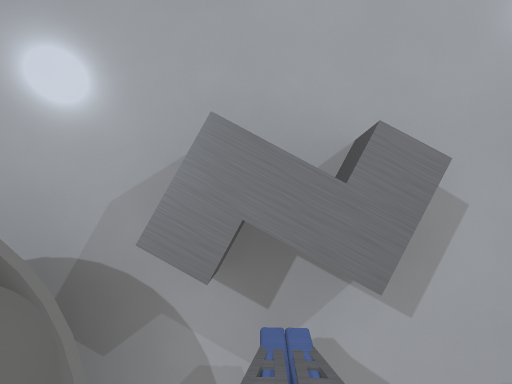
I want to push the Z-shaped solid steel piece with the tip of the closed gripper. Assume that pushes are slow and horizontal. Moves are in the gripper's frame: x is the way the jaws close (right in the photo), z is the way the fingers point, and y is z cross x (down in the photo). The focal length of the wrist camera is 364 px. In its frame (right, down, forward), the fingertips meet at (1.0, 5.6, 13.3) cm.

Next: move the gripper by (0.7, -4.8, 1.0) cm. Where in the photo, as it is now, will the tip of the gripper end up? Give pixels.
(305, 210)

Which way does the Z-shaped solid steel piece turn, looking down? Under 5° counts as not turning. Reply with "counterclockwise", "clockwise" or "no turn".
counterclockwise
